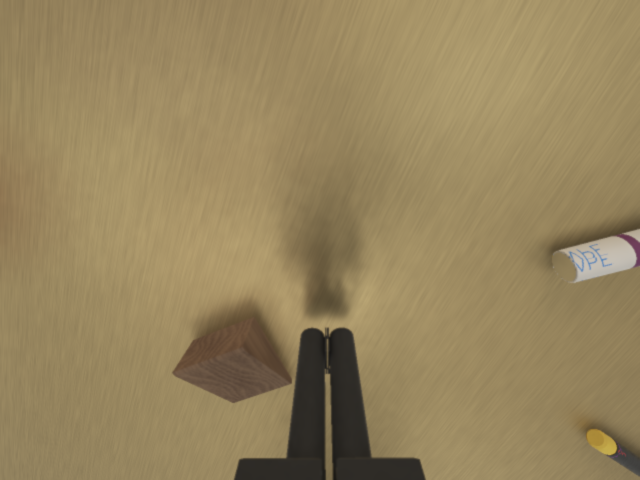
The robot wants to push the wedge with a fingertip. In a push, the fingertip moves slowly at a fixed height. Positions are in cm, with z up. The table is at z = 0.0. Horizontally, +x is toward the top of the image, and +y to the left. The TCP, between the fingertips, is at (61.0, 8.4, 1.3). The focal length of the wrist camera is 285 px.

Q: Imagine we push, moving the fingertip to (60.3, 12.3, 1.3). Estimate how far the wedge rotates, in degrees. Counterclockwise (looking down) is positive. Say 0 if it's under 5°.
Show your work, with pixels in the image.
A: The push goes from (327, 338) to (242, 349).
In the image, it goes mostly left.
The center of mass is at (234, 363). Projected to the push's height, it's at (231, 371).
The push's line passes above the center of mass.
Pushing left, above the center of mass, turns it counterclockwise.
Answer: 26

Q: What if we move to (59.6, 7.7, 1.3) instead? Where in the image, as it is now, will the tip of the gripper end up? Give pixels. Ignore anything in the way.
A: (342, 363)

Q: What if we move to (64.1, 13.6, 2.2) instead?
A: (192, 287)
